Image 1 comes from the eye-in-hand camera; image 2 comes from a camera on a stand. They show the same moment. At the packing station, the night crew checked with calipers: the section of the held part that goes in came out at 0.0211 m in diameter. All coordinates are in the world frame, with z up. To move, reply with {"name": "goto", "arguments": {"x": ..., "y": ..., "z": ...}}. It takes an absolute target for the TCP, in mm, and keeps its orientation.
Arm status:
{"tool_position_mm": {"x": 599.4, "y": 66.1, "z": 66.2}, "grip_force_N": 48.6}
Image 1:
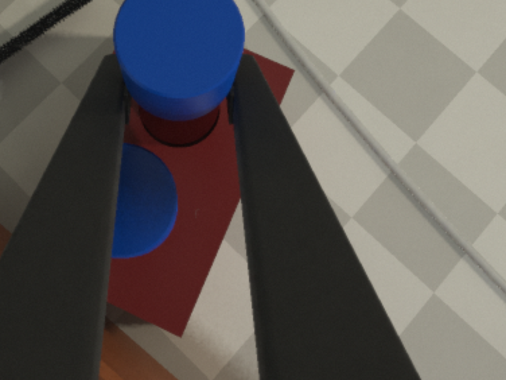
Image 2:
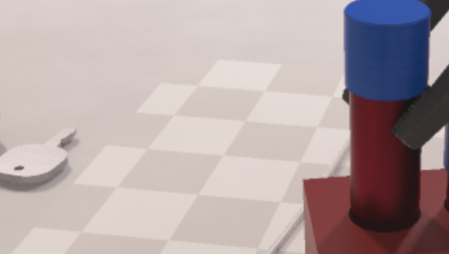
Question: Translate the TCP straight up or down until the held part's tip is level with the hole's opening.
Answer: {"name": "goto", "arguments": {"x": 599.4, "y": 66.1, "z": 65.0}}
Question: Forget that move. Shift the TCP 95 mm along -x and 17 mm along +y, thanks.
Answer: {"name": "goto", "arguments": {"x": 504.4, "y": 83.1, "z": 66.2}}
